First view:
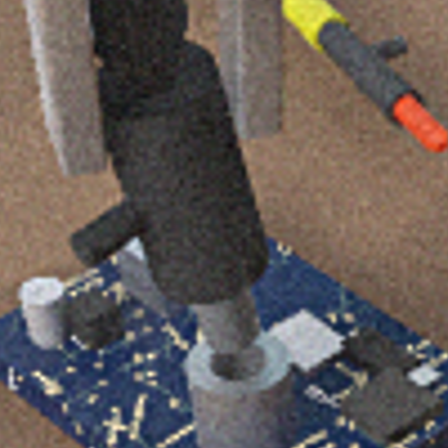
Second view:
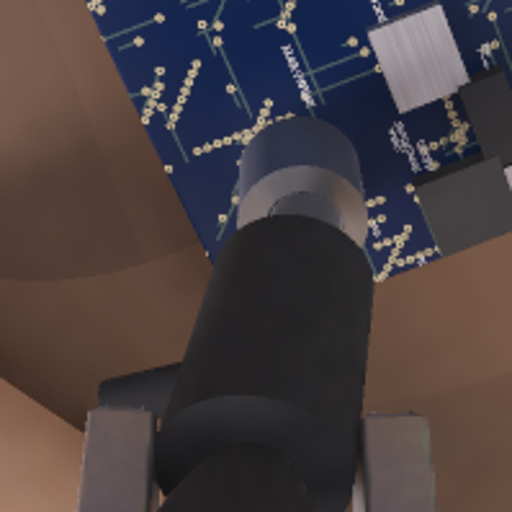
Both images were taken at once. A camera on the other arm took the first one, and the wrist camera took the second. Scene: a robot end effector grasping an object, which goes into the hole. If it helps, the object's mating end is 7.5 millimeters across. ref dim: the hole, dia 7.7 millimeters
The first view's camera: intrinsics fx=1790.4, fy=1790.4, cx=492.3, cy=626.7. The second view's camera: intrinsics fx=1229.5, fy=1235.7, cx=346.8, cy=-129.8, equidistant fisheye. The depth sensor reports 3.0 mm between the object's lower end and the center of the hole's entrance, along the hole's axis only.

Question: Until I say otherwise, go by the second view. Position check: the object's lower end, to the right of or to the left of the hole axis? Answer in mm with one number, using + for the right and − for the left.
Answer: 0

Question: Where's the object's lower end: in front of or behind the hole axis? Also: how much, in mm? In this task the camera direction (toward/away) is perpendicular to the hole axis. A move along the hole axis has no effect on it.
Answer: in front, 2 mm

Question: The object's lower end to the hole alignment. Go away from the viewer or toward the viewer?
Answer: away

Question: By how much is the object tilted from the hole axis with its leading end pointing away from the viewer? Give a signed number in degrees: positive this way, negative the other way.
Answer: 0

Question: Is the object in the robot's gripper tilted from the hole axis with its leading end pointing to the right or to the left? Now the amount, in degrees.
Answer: right, 8 deg
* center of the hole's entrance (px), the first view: [238, 361]
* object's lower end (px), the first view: [233, 334]
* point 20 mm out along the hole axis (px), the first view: [220, 233]
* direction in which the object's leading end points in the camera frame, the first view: [0.12, 0.61, 0.78]
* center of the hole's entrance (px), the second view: [302, 224]
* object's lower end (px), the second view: [306, 223]
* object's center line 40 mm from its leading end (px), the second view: [250, 482]
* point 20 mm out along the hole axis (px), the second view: [310, 329]
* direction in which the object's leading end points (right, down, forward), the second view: [0.07, -0.22, 0.97]
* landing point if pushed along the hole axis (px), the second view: [305, 209]
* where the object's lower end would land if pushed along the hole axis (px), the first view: [235, 352]

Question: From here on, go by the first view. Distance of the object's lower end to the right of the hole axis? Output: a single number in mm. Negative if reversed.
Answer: 0
